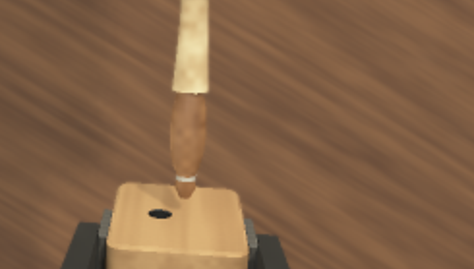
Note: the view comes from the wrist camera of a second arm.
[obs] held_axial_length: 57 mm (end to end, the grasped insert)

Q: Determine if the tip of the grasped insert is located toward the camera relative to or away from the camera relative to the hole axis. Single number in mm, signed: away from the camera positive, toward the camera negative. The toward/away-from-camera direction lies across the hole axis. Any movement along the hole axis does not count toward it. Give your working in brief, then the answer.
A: Tip at [184, 197], hole at [160, 213]
Gap along the axis ≈ 3.7 mm
Pushed straight in, it lands at [183, 214]
Its miss has a component of 1.0 px away from the camera
Scale that way ≈ 1.95 px/mm
Offset = 1.0 / 1.95 = 0.5 mm
Final answer: +0.5

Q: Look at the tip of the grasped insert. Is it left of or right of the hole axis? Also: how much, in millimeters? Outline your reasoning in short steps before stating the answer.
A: Tip at [184, 197], hole at [160, 213]
Gap along the axis ≈ 3.7 mm
Pushed straight in, it lands at [183, 214]
Its miss has a component of 23.3 px right
Scale that way ≈ 5.07 px/mm
Offset = 23.3 / 5.07 = 4.6 mm
Final answer: Right, 4.6 mm

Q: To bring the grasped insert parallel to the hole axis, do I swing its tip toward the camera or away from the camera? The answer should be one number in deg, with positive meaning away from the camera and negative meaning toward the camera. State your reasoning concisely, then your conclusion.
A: If it were straight, the grasped insert would be seen about 69° from end-on
It's seen about 73° from end-on
Its tail end leans 73 - 69 = 4° away from the camera, so its tip points toward the camera
Final answer: +4

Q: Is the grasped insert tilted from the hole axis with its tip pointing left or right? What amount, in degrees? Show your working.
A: Tip at [184, 197]
30 mm back along its center line: [192, 44]
If it were straight, that would be at [196, 46]
The difference has a component of 3.4 px left
At about 5.38 px/mm, that's 3.4 / 5.38 = 0.6 mm
Its tail end leans asin(0.6 / 30) = 1° that way, so its tip points right
Final answer: Right, 1 deg
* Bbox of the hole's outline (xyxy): [148, 209, 171, 218]
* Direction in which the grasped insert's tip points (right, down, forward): [-0.04, 0.97, 0.24]
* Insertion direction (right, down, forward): [-0.06, 0.95, 0.31]
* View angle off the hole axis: 67 deg
